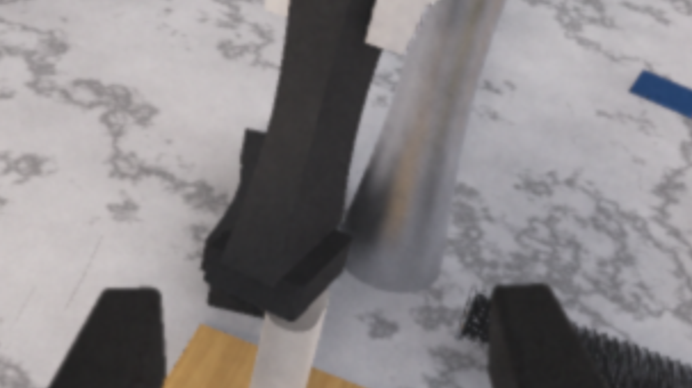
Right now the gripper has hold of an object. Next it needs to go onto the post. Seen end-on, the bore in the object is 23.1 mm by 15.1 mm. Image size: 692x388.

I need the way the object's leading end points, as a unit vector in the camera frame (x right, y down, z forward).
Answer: [-0.25, 0.93, 0.26]
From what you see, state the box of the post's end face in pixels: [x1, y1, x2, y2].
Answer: [266, 272, 329, 332]
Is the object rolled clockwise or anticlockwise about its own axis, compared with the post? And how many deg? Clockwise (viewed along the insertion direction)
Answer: clockwise, 8 degrees
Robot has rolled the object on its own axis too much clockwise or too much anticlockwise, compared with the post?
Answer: clockwise
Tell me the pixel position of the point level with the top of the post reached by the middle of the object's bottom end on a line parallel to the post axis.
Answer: (267,311)
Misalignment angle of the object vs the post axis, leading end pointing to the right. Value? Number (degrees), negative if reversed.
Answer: -2
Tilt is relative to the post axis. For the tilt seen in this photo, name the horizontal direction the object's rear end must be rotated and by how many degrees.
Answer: Left, 2°
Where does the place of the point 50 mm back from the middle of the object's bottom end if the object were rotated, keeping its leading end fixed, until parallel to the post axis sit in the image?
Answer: (313,106)
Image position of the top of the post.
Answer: (298,301)
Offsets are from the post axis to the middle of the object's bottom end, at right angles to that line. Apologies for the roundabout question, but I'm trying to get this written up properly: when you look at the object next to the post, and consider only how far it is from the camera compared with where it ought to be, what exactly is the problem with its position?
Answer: It's too close to the camera
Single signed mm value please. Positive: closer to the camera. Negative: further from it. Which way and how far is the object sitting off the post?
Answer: 5.9
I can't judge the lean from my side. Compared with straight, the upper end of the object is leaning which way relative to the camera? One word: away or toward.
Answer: away
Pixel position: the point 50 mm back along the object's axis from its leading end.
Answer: (326,87)
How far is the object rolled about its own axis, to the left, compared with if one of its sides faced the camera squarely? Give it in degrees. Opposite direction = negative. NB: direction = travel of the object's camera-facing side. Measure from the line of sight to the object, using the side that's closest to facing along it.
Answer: +18
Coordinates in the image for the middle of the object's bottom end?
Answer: (275,275)
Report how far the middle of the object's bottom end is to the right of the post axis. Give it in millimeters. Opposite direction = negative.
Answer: -7.1
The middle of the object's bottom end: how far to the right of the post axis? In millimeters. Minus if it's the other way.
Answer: -7.1
